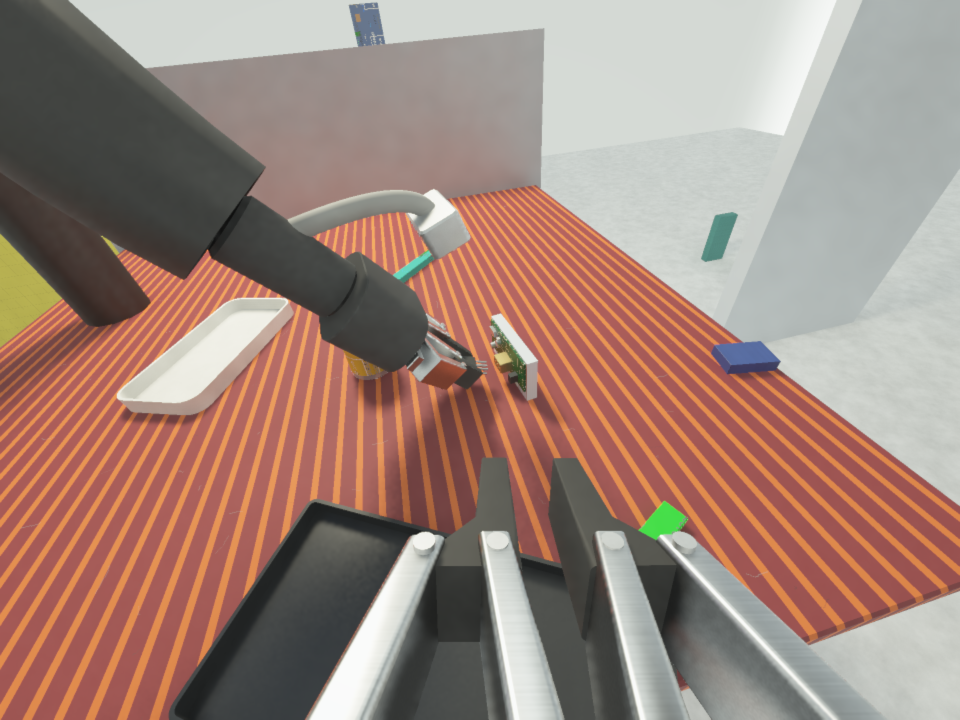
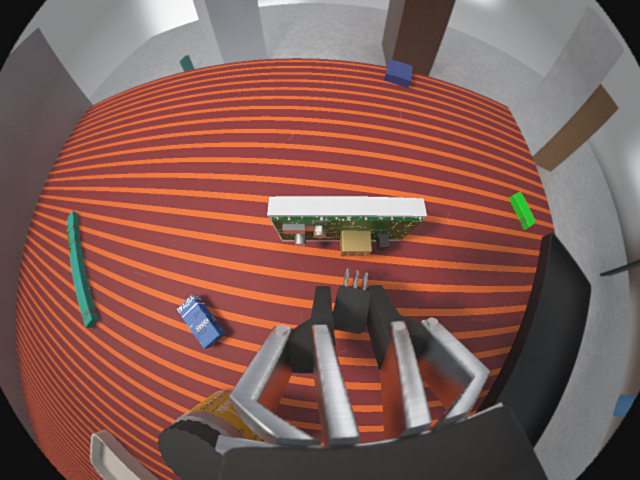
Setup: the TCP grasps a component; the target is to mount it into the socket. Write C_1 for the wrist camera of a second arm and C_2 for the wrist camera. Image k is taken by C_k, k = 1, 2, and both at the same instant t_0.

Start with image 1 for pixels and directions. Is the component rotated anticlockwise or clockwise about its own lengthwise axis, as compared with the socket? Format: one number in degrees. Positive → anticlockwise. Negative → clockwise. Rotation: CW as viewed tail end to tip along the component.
-1
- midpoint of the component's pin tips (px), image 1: (486, 367)
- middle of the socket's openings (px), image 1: (497, 364)
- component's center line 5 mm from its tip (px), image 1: (481, 367)
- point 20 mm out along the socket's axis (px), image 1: (477, 370)
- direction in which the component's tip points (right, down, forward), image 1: [0.97, 0.07, 0.22]
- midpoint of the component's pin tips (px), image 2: (356, 273)
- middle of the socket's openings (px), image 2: (355, 254)
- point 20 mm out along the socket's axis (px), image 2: (357, 290)
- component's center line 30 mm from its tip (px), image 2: (347, 326)
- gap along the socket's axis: 10.8 mm
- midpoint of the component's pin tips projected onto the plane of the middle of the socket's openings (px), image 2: (355, 254)
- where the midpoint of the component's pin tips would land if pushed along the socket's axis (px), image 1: (497, 364)

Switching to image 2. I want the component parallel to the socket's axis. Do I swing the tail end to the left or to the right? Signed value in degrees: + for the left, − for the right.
-10

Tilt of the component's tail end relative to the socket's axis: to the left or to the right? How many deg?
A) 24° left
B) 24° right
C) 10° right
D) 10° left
D
